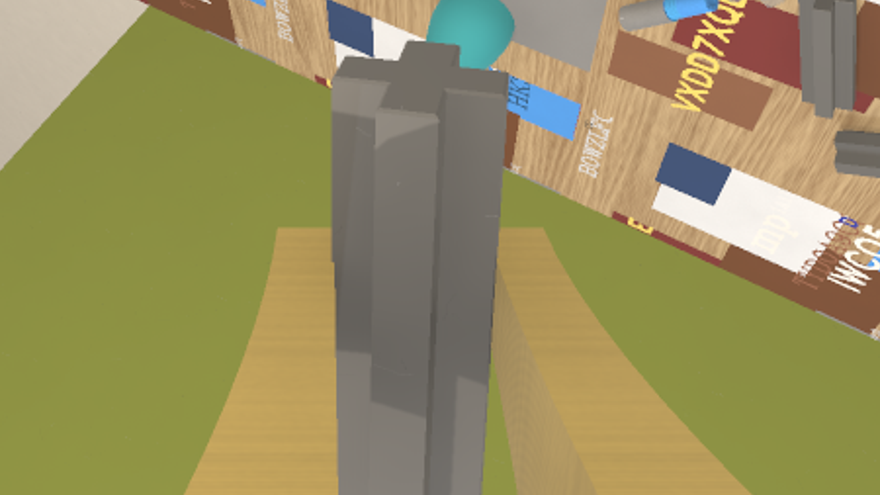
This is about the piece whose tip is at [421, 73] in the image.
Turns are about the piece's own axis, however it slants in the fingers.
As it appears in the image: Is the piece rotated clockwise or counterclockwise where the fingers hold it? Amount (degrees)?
Clockwise, 14.0°

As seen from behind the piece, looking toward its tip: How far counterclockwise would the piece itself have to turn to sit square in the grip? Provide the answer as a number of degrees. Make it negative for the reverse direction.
-14.0

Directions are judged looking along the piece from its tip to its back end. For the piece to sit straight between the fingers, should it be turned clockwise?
No
